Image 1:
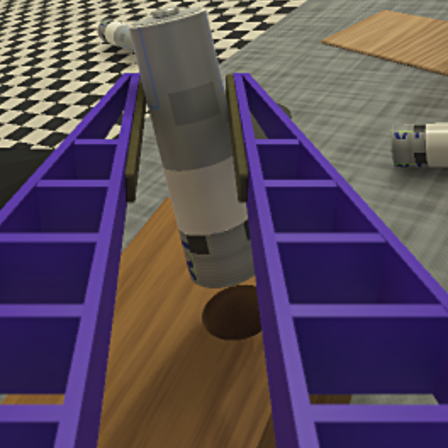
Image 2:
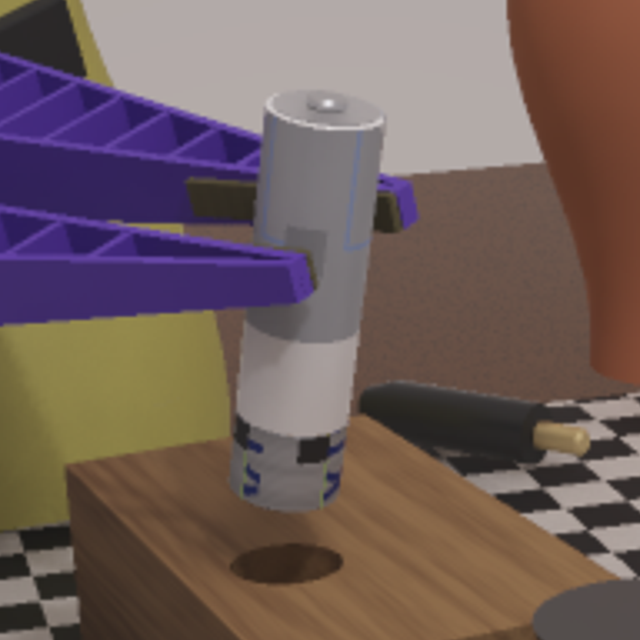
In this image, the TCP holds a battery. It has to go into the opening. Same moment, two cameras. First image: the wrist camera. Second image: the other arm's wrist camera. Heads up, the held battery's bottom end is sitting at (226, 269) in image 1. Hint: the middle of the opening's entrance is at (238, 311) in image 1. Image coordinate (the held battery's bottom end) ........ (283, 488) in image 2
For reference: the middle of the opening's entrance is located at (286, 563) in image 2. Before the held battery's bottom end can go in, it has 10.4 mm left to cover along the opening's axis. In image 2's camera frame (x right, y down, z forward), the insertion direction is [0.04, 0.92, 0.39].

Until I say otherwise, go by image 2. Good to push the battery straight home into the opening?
No. Tilt the battery's tail end 9° to the left and 8° away from the viewer, pivoting on its bottom. Then guide it straight in.

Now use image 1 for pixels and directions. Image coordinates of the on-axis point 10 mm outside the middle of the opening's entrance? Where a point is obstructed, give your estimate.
(227, 271)

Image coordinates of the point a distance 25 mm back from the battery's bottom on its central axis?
(197, 147)

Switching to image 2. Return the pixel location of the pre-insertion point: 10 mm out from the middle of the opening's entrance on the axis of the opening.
(282, 491)

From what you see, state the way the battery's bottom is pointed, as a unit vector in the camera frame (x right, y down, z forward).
[-0.12, 0.85, 0.51]

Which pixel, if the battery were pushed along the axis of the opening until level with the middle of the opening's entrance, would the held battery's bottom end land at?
(288, 563)

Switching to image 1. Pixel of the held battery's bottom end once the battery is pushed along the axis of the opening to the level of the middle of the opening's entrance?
(237, 310)
